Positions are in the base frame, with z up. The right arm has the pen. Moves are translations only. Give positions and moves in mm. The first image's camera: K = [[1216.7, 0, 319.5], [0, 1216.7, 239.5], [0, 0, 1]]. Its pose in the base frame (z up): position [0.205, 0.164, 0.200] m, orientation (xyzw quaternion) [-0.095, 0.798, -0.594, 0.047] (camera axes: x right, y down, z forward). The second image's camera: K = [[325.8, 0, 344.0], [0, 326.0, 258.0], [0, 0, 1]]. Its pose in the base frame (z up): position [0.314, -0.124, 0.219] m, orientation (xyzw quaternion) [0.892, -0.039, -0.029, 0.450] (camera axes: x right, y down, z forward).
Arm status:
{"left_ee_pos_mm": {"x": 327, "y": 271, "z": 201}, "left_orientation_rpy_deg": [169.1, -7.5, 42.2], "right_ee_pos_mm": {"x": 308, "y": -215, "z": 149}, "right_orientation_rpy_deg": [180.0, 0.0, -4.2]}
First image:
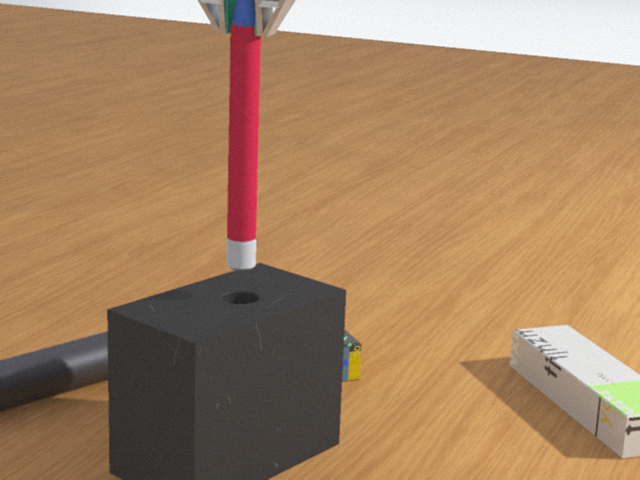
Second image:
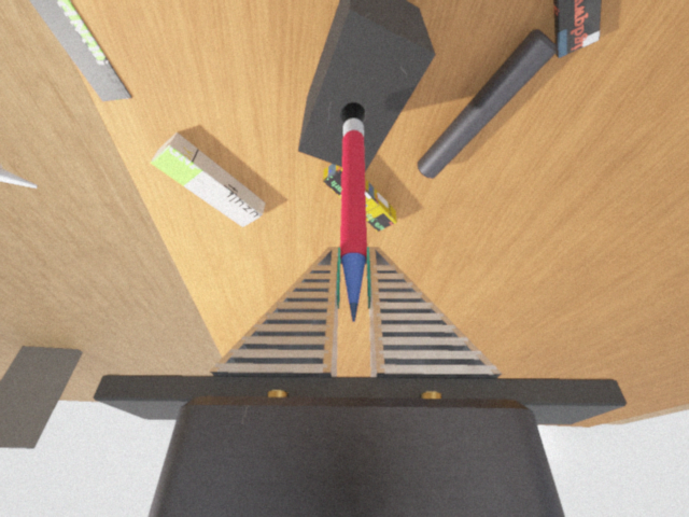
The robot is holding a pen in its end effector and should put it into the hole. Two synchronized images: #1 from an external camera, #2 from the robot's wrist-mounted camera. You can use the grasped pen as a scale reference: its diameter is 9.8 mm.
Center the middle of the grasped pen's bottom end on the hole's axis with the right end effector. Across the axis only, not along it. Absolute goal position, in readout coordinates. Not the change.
{"x": 308, "y": -215, "z": 149}
